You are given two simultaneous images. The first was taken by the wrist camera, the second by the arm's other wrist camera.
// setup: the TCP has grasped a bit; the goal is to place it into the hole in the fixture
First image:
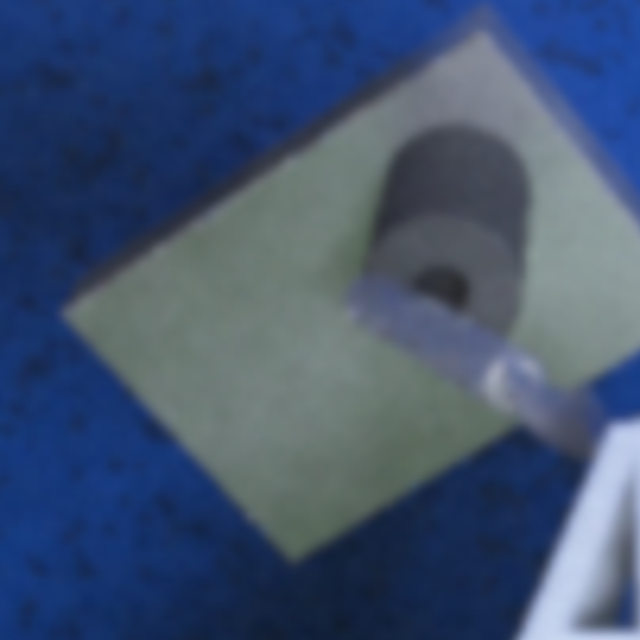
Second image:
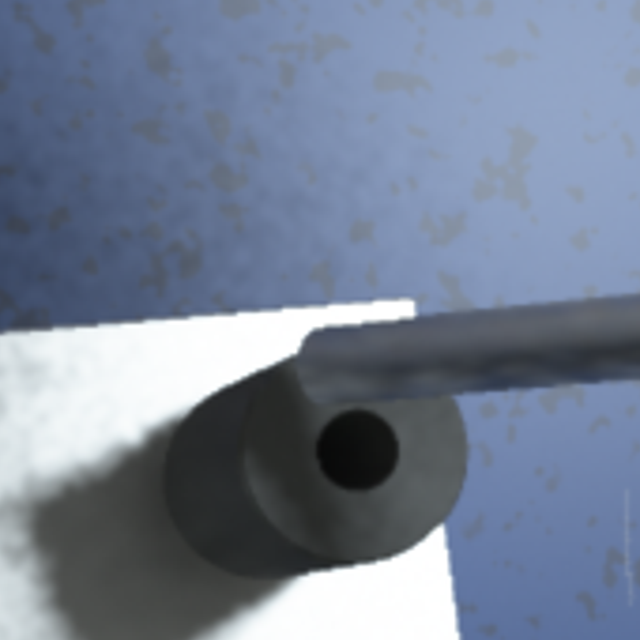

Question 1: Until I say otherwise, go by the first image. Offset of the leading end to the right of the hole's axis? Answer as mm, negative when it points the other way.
-7.2
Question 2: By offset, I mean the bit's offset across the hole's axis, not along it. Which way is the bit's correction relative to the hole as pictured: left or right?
Right
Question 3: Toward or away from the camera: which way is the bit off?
Toward the camera
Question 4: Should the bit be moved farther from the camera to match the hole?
Yes
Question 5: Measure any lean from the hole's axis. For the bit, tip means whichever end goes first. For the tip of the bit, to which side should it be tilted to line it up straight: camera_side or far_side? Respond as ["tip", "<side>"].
["tip", "camera_side"]
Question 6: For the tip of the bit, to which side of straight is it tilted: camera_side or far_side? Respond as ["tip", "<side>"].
["tip", "far_side"]
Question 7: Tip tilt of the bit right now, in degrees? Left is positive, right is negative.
+25°
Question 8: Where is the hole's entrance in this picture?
(441, 290)
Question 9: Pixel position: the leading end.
(369, 298)
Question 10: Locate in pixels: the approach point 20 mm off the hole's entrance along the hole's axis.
(425, 393)
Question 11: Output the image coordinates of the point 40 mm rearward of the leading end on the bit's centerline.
(544, 401)
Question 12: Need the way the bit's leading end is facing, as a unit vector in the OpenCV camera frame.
[-0.46, -0.11, 0.88]
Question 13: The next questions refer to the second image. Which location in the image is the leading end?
(317, 365)
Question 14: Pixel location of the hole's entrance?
(358, 450)
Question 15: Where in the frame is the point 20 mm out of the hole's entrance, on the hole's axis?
(451, 421)
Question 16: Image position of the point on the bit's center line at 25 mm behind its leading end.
(611, 338)
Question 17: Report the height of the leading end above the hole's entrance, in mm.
6.1 mm
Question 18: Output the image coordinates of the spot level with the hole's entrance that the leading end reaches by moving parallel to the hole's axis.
(293, 376)
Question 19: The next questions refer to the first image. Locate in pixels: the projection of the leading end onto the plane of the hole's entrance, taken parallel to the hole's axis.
(376, 269)
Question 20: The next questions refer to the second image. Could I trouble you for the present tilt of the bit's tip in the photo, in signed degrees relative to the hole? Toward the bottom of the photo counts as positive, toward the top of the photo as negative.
-12°
